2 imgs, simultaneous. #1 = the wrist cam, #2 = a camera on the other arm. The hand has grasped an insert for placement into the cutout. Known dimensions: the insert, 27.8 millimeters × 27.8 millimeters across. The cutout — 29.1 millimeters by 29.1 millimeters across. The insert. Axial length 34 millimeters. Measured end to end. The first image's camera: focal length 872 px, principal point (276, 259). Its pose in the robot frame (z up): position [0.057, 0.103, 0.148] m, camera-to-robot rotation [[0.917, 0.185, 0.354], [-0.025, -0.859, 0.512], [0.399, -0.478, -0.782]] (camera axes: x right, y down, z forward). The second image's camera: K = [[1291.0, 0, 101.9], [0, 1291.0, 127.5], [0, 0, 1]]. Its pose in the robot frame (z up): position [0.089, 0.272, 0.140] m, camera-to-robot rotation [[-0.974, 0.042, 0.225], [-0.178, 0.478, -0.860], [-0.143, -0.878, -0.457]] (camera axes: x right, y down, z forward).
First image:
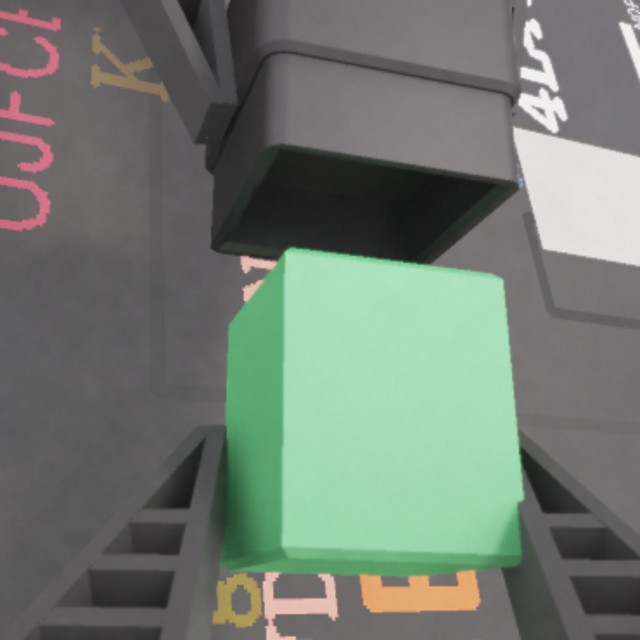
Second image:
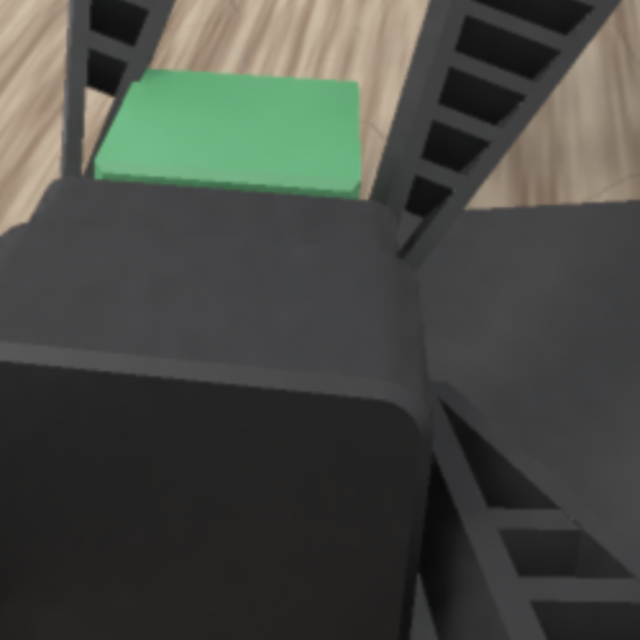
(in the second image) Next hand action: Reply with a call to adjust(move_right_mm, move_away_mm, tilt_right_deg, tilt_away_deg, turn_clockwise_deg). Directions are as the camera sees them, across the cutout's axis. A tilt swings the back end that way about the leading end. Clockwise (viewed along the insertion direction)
adjust(0.1, -0.1, 0, 0, 0)
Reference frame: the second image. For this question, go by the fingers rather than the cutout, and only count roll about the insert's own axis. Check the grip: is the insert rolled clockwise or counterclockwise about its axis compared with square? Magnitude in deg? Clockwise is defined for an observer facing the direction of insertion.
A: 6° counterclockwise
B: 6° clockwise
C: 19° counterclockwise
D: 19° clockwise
D
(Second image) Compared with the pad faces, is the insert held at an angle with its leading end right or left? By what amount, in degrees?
0°
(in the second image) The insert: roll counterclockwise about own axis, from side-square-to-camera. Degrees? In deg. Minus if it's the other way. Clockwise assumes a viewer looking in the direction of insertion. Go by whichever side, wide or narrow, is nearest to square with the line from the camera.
-8
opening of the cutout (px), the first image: (353, 220)
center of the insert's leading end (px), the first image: (355, 297)
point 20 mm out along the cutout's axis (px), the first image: (356, 360)
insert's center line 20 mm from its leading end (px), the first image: (358, 448)
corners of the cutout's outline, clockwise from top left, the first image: (281, 153), (501, 188), (406, 271), (225, 247)
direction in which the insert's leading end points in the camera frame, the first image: [0.01, -0.92, 0.39]
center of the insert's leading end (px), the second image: (219, 292)
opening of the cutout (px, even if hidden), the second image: (210, 343)
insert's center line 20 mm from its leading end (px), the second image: (234, 216)
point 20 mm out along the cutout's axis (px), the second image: (228, 255)
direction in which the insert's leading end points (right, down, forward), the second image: [-0.18, 0.35, -0.92]
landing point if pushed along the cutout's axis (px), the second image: (209, 344)
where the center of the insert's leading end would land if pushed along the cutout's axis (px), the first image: (353, 221)
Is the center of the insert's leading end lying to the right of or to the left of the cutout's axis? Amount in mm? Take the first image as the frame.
0.1 mm right
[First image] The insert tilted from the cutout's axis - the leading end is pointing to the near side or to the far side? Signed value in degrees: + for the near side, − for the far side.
0
